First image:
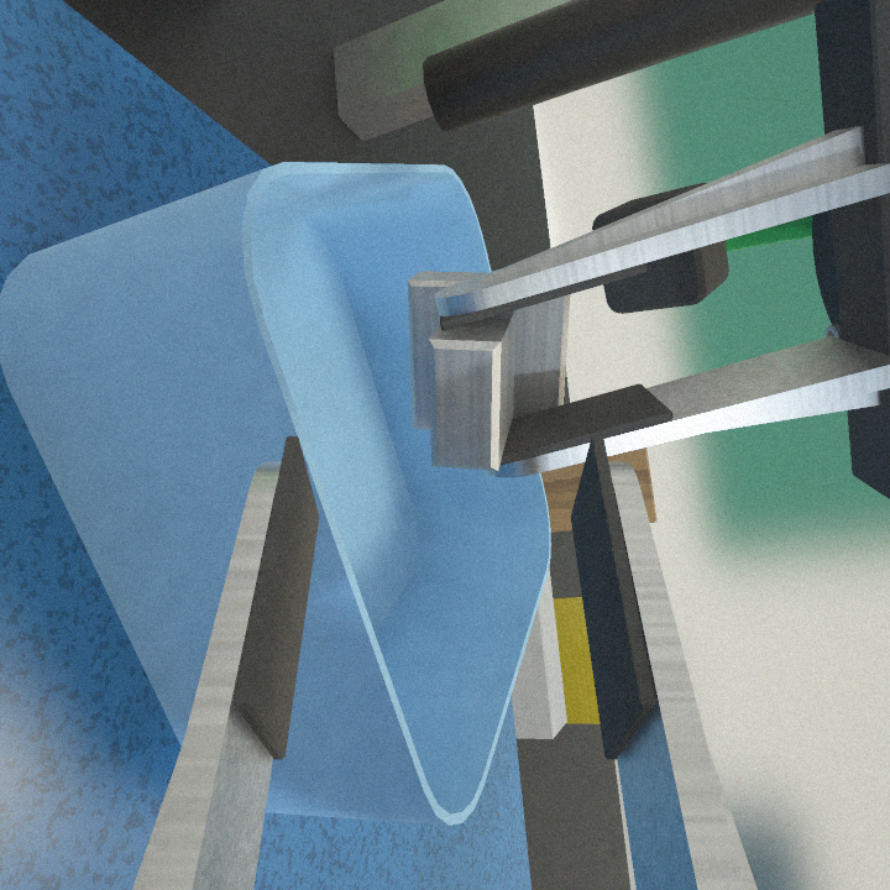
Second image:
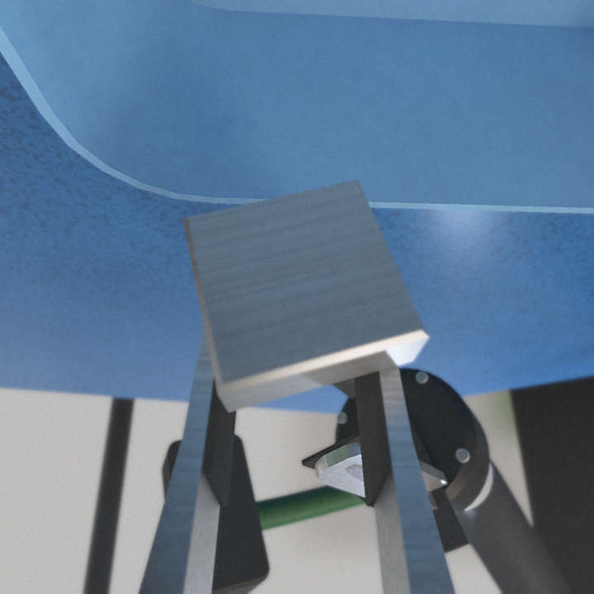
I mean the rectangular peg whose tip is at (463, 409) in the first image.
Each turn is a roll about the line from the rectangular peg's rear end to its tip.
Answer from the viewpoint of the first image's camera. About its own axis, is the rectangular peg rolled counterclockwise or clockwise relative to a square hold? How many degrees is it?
clockwise, 15.7°

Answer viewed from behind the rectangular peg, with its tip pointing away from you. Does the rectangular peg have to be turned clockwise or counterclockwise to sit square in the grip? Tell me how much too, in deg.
clockwise, 15.7°

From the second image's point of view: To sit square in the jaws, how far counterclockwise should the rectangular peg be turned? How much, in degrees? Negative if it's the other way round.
-15.7
